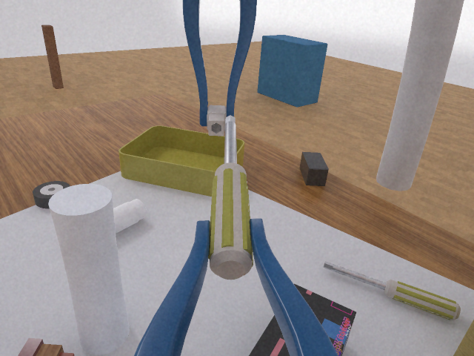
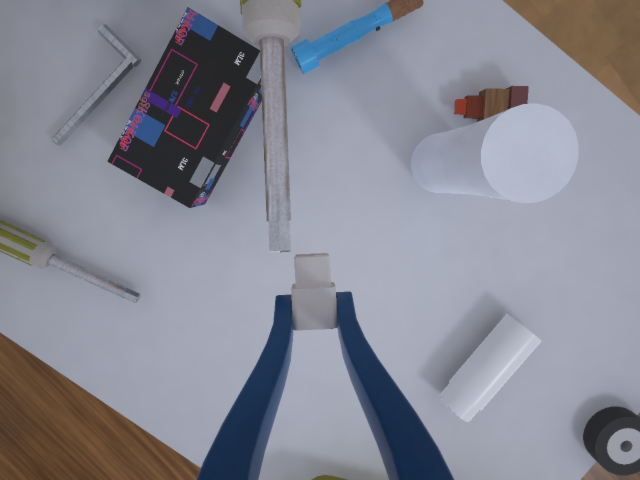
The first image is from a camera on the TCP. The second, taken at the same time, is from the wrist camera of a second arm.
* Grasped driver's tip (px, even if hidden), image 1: (230, 119)
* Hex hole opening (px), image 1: (216, 128)
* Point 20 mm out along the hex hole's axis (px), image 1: (215, 141)
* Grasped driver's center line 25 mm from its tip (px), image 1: (230, 136)
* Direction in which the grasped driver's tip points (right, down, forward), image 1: [-0.02, -0.59, 0.81]
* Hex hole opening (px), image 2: (311, 254)
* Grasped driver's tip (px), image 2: (280, 251)
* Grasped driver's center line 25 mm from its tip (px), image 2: (277, 174)
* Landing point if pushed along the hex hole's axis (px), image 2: (280, 257)
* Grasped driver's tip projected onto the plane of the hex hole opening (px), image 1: (230, 118)
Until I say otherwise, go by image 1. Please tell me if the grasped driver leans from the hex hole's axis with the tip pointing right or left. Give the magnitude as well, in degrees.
0.6° right
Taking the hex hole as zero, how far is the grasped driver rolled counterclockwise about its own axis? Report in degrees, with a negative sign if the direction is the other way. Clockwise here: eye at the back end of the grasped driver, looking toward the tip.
+4.1
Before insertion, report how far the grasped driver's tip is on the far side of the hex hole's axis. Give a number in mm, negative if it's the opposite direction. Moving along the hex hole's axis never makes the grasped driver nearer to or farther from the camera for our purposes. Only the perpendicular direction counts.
-8.2
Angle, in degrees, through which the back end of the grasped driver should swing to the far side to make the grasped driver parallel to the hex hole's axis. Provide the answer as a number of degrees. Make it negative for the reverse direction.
-0.8
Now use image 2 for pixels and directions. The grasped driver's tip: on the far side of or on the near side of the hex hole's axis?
Near side
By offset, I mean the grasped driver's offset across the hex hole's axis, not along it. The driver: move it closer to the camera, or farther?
Farther
